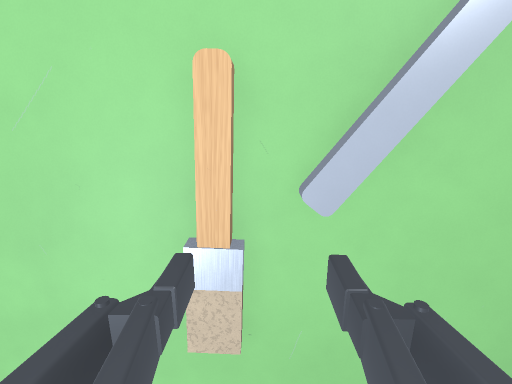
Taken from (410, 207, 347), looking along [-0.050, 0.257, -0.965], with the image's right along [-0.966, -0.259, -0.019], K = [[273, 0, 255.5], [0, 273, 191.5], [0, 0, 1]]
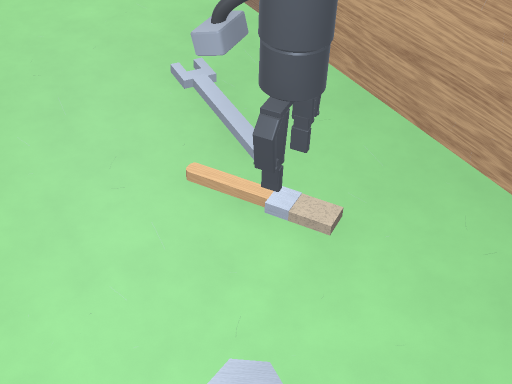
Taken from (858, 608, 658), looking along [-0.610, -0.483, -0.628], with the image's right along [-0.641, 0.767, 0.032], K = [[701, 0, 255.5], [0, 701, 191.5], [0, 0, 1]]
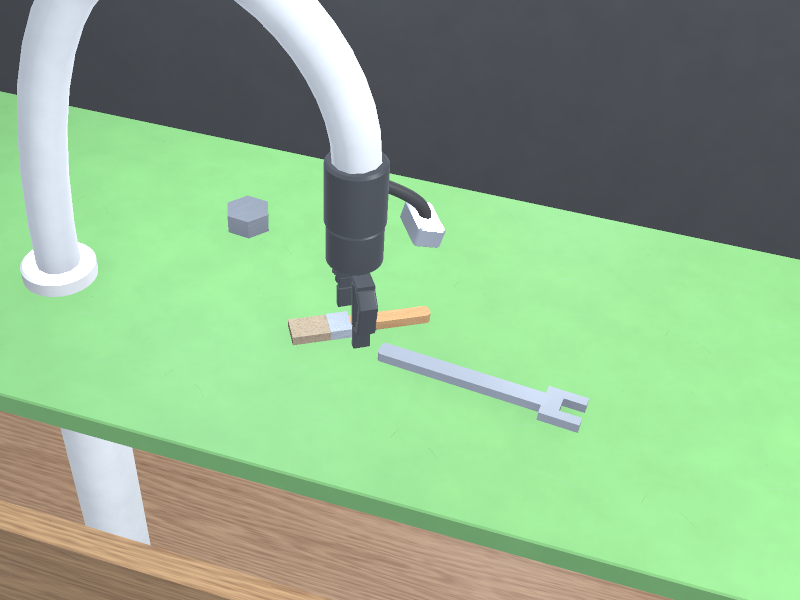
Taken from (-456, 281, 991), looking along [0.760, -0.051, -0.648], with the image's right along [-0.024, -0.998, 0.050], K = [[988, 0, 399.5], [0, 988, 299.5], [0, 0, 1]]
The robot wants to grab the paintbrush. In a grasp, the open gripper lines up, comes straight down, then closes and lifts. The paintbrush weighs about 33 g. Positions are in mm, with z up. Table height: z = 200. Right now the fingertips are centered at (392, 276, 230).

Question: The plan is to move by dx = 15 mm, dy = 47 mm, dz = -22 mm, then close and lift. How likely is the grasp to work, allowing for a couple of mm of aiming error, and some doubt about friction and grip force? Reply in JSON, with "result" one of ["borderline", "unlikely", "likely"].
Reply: {"result": "likely"}

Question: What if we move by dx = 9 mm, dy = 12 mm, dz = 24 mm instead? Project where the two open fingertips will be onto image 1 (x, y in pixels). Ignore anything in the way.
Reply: (152, 321) and (309, 324)

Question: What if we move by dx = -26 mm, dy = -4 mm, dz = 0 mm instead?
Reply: (247, 276) and (380, 277)

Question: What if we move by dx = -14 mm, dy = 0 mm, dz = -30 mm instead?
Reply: (229, 249) and (338, 250)

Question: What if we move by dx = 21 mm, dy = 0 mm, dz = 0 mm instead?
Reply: (152, 260) and (285, 262)

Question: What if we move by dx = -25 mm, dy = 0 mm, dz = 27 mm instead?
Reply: (240, 322) and (404, 325)
